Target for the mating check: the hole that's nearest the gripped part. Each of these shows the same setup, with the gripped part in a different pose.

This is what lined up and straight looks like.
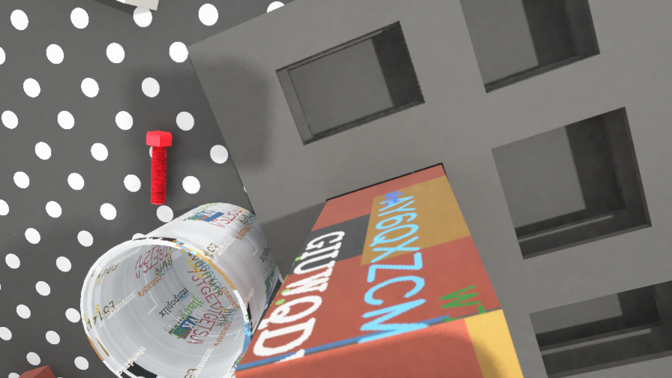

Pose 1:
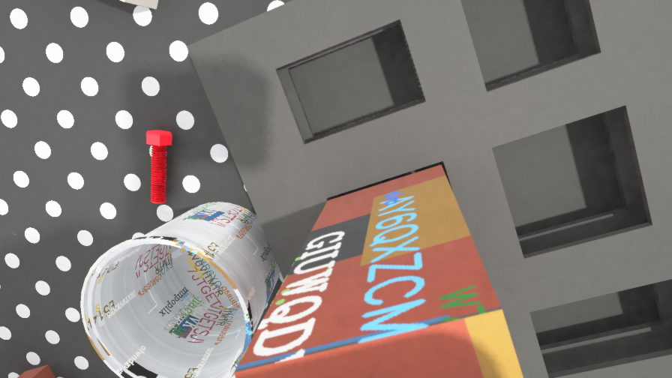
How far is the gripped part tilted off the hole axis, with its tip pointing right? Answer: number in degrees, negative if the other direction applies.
0
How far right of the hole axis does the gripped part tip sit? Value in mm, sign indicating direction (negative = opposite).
-0.2
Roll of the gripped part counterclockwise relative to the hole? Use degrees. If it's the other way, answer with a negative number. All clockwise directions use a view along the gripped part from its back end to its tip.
0
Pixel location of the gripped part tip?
x=401, y=236
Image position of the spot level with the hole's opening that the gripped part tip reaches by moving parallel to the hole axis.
x=401, y=236
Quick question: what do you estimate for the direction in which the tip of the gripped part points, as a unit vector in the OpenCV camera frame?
[0.14, -0.26, 0.96]
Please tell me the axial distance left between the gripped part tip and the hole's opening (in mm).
0.2 mm

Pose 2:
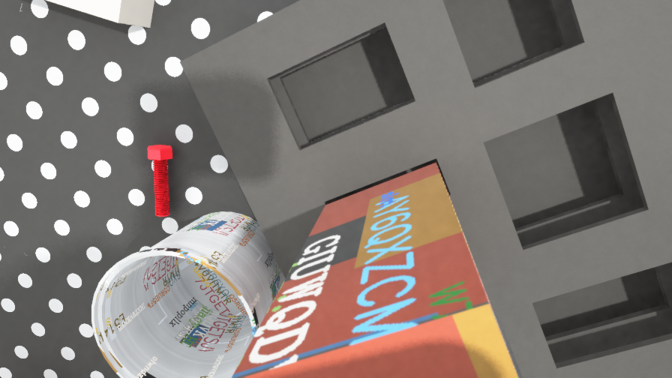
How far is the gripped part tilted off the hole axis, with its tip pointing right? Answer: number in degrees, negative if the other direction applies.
0
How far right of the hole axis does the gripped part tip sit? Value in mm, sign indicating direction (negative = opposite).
0.0
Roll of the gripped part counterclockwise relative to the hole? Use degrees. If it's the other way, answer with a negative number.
0
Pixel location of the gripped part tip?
x=401, y=236
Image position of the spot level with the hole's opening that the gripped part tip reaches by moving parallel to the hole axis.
x=401, y=234
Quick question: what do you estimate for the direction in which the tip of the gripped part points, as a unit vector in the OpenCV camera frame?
[0.14, -0.26, 0.96]
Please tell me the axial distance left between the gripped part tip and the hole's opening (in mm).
2.3 mm

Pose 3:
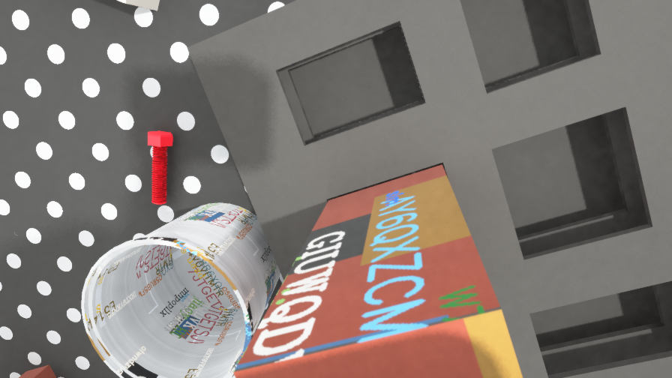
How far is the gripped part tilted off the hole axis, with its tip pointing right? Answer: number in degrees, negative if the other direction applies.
0
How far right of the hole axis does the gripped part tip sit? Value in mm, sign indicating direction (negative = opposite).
0.1
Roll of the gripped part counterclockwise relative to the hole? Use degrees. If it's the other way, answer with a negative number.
0
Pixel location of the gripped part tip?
x=402, y=236
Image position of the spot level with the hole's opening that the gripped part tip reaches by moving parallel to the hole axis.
x=402, y=236
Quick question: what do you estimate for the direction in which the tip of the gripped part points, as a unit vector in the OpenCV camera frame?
[0.15, -0.26, 0.95]
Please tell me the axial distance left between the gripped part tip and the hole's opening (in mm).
0.2 mm
